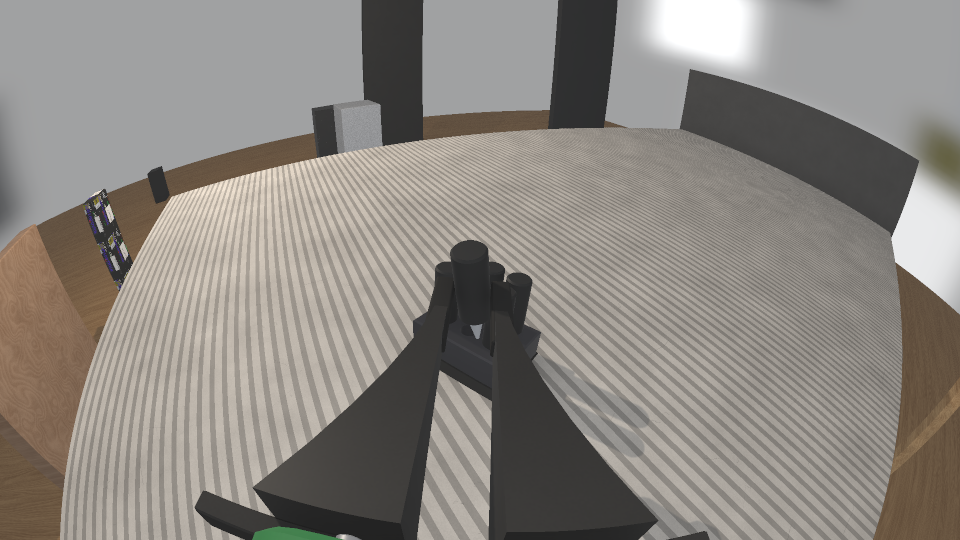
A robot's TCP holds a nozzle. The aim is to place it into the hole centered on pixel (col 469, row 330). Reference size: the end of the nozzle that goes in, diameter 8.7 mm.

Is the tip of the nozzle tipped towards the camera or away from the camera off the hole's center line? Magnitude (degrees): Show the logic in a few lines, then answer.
If it were straight, the nozzle would be seen about 50° from end-on
It's seen about 39° from end-on
Its tail end leans 50 - 39 = 11° towards the camera, so its tip points away from the camera
Final answer: 11 degrees away
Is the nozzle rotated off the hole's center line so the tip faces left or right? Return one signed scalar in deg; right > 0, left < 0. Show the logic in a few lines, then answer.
Tip at (477, 337)
50 mm back along its center line: (469, 259)
If it were straight, that would be at (488, 247)
The difference has a component of 16.9 px left
At about 2.39 px/mm, that's 16.9 / 2.39 = 7.1 mm
Its tail end leans asin(7.1 / 50) = 8° that way, so its tip points right
Final answer: 8
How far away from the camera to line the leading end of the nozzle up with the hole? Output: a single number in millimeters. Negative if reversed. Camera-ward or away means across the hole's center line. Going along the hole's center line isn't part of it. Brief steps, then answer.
Tip at (477, 337), hole at (469, 330)
Gap along the axis ≈ 24.6 mm
Pushed straight in, it lands at (473, 371)
Its miss has a component of 40.5 px towards the camera
Scale that way ≈ 1.14 px/mm
Offset = 40.5 / 1.14 = 35.5 mm
Final answer: 35.5
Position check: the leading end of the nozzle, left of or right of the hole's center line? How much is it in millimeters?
5.1 mm right
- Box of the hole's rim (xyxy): [460, 325, 477, 336]
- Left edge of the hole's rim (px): (460, 329)
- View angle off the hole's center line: 51 degrees
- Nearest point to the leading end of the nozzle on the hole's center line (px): (472, 297)
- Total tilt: 14 degrees
